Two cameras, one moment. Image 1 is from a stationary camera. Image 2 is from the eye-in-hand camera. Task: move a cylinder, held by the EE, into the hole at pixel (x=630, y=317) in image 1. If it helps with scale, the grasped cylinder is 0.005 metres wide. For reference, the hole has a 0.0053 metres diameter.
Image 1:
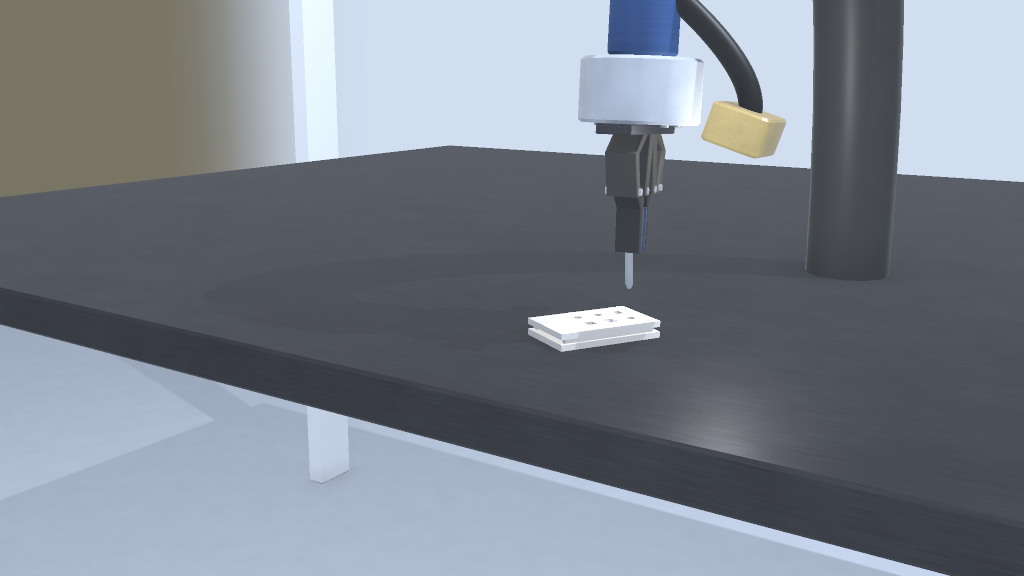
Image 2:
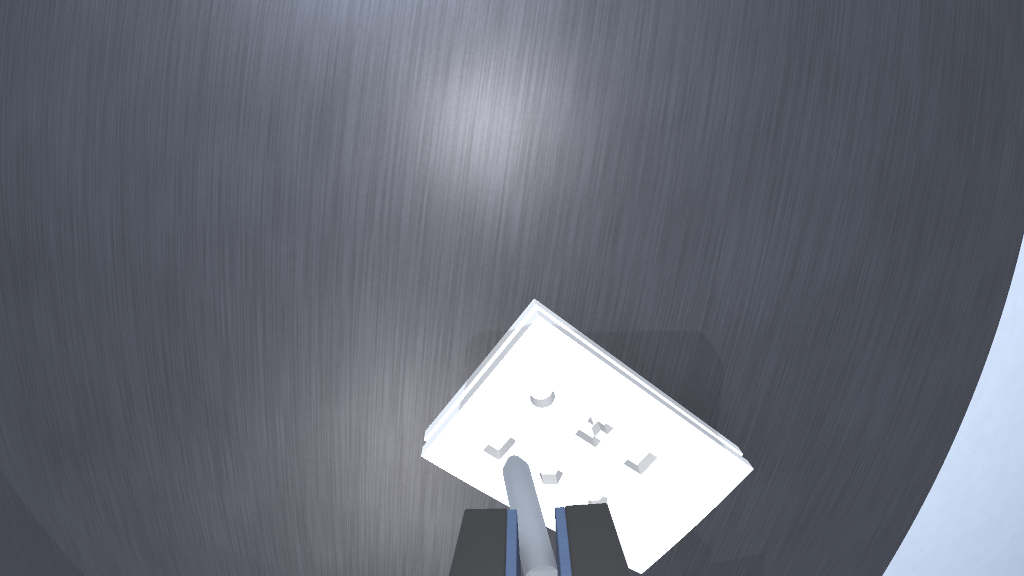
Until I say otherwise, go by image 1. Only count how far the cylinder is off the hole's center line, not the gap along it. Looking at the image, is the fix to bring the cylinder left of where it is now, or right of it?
The fix is to bring it right.

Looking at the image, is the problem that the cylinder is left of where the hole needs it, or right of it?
It's left of it.

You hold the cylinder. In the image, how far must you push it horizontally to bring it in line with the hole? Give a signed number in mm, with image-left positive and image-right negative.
-1.7 mm

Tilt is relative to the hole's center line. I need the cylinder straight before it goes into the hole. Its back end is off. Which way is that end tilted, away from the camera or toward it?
Toward the camera.

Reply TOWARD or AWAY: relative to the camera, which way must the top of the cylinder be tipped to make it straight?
AWAY

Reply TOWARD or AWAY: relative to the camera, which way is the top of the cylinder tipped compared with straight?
TOWARD

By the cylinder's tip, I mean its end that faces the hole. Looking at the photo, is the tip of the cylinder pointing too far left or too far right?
It's pointing too far right.

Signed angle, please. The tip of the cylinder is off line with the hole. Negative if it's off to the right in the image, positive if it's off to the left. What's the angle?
-2°

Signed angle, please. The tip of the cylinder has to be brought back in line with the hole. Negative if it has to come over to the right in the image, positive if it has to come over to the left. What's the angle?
2°

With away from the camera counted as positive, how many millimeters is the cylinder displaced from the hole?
8.0 mm

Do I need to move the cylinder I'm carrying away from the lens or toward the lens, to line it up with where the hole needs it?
I need to move it toward the lens.
